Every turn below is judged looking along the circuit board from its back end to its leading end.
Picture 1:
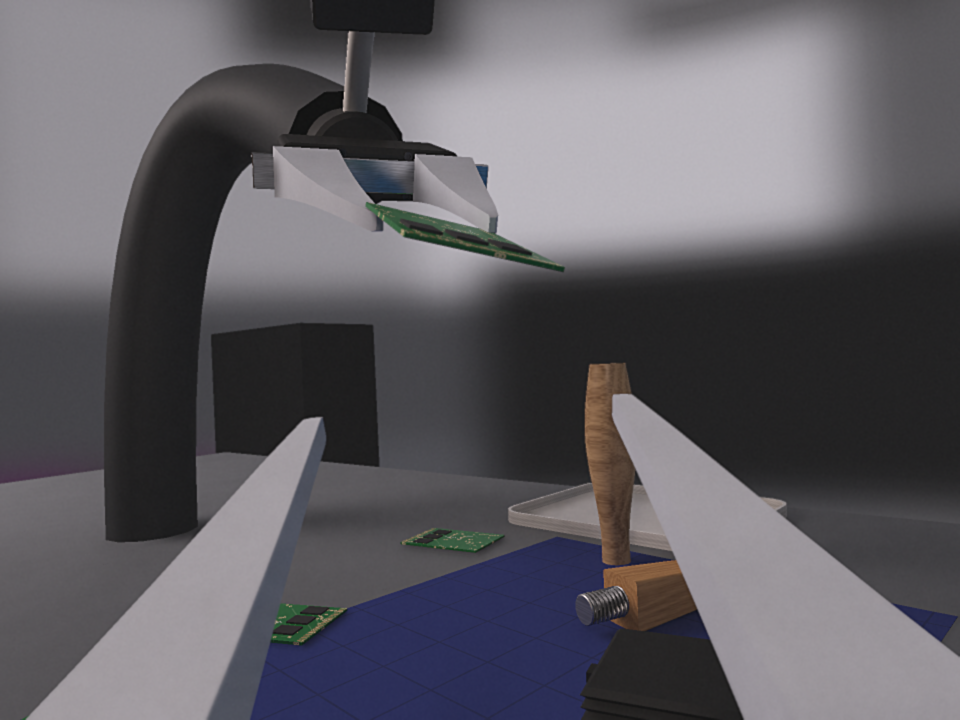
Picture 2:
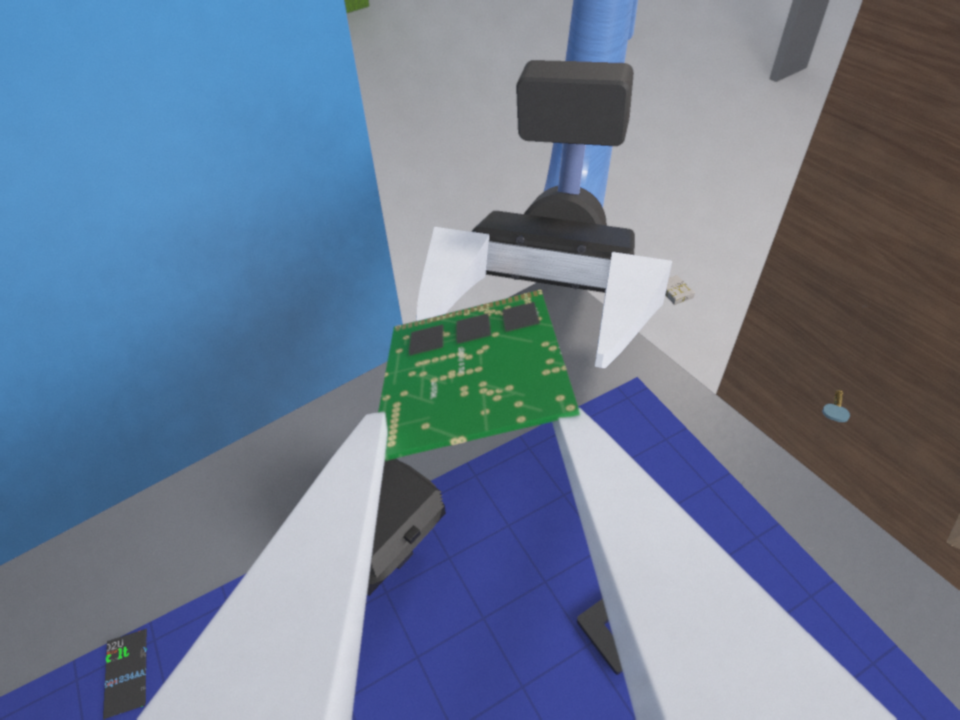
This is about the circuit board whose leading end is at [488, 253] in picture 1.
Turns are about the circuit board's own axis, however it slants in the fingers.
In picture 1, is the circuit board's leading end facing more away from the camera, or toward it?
toward
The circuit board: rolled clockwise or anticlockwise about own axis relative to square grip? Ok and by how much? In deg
11° anticlockwise
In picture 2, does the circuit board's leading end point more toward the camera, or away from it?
away
